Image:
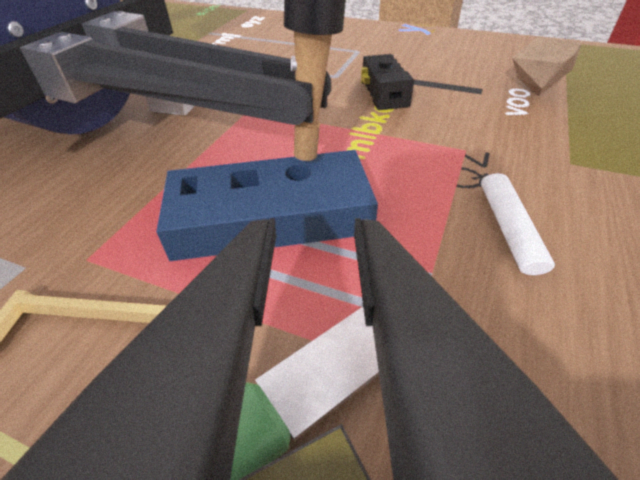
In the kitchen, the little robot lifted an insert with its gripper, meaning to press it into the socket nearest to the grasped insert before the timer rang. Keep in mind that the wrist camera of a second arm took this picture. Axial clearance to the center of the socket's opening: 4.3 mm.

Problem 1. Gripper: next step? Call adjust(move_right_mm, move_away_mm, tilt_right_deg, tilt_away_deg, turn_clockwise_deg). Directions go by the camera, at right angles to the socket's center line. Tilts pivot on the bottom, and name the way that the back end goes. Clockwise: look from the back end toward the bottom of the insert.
adjust(-2.9, -4.2, -6, -4, 0)
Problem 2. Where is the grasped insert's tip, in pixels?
[305, 155]
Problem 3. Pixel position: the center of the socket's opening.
[298, 172]
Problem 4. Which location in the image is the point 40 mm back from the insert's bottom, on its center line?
[313, 30]
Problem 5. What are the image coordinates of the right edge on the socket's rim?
[311, 171]
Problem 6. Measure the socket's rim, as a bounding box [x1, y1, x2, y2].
[284, 164, 311, 180]
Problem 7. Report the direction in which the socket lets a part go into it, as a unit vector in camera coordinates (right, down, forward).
[0.03, 0.70, 0.71]
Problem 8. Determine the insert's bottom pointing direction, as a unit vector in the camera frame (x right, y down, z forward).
[-0.08, 0.75, 0.65]
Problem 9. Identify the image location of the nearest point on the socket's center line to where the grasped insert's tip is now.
[297, 162]
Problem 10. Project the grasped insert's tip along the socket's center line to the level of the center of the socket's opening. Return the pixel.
[306, 165]
